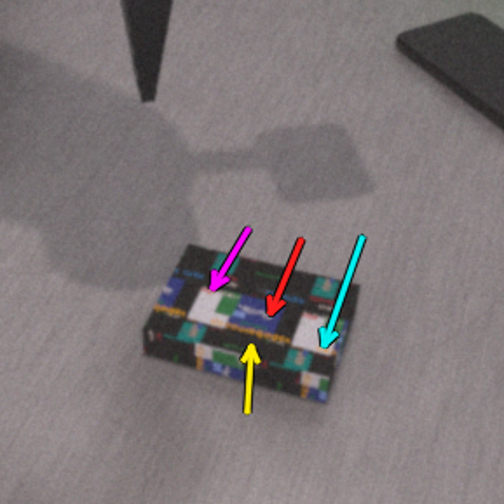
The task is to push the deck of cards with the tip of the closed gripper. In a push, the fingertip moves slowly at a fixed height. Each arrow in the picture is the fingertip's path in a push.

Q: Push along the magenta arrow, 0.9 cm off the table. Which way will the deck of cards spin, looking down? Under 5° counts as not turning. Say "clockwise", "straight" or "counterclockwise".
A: counterclockwise

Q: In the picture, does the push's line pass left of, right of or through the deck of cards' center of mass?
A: Left of it

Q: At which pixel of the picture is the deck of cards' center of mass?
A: (253, 319)
